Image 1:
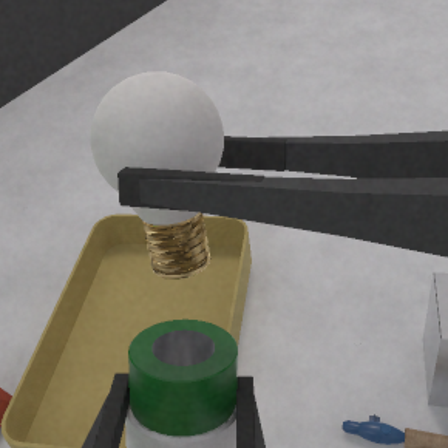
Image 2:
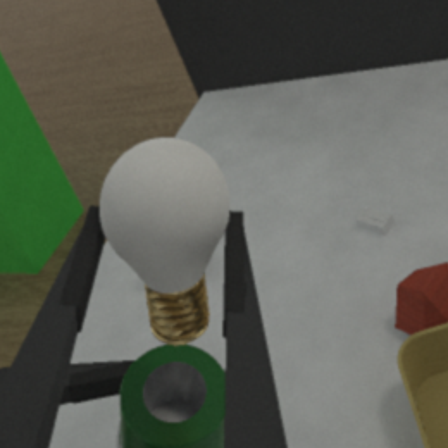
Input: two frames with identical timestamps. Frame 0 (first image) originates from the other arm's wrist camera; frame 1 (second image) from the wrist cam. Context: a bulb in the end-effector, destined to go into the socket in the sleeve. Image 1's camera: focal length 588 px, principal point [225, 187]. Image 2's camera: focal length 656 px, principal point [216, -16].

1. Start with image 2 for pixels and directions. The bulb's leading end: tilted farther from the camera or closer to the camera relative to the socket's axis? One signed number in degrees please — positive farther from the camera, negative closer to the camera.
-8
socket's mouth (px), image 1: [183, 347]
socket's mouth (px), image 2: [174, 390]
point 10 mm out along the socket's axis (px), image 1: [183, 316]
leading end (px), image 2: [180, 323]
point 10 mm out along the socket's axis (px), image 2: [174, 366]

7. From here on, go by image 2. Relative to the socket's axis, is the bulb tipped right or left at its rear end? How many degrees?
6 deg left

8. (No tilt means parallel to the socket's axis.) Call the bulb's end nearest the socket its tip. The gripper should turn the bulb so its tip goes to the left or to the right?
So the tip goes to the left.
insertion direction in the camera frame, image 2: [-0.02, 0.93, 0.38]
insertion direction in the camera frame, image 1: [-0.02, 0.95, 0.31]

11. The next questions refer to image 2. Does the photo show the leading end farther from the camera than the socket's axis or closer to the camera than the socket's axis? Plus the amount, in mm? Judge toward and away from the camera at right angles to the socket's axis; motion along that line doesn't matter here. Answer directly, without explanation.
0.9 mm farther

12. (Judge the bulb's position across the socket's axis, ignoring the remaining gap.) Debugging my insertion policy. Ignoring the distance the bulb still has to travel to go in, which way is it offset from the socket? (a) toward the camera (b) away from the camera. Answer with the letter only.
b
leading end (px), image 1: [181, 264]
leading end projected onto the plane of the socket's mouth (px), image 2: [180, 387]

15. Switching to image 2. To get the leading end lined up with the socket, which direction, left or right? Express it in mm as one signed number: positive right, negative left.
-1.6
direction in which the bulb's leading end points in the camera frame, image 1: [0.13, 0.91, 0.39]
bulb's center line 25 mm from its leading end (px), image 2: [170, 245]
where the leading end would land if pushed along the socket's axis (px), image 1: [181, 343]

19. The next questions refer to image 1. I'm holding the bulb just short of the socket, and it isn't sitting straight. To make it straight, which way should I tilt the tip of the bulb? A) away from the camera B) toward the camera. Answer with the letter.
B

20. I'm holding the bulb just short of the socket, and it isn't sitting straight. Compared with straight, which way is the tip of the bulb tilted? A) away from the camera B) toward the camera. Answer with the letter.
A
